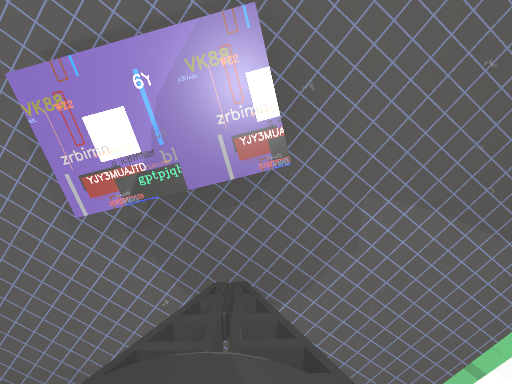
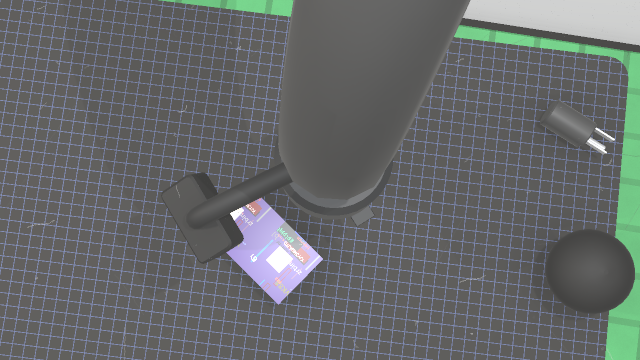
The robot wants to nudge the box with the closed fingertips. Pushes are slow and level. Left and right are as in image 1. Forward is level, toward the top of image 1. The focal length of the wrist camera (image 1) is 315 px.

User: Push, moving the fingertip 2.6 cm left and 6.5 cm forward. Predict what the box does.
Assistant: It slides, and turns clockwise by about 15° (seen from above).

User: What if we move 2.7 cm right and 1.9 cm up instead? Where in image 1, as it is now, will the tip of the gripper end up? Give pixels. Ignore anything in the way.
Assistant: [298, 326]

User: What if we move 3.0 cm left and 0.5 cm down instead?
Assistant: [164, 287]
